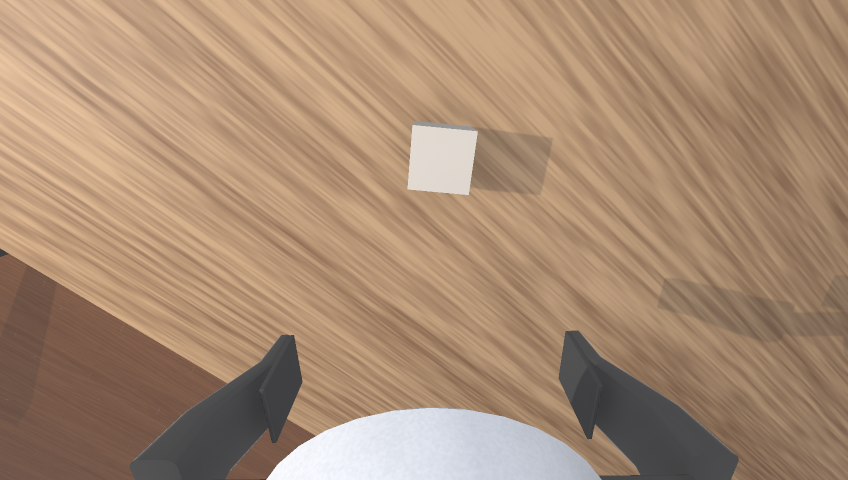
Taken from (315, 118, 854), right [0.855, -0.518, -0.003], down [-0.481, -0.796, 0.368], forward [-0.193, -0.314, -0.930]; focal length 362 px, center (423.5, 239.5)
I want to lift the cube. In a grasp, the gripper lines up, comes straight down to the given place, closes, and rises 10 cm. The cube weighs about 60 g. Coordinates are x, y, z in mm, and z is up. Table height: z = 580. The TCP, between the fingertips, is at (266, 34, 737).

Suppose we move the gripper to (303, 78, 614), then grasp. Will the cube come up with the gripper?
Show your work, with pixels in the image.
Open fingertips: (361, 164) and (521, 161)
Their height above the table: 34 mm
Way in: clear.
The fingers overlap it by 6 mm from their tips.
Width at the pads: 42 mm
Once gripped, the pads press on it about 5° from head-on.
Weight: about 60 g
Center of mass: (440, 156), 2 mm horizontally from the middle of where it's gripped
The pads can hold that.
Answer: Yes.

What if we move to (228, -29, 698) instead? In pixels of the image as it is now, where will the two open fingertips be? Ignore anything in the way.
(336, 416) and (518, 414)

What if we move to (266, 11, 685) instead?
(355, 325) and (545, 322)

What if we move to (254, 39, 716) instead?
(286, 332) and (516, 329)

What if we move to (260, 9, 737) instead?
(323, 406) and (570, 403)
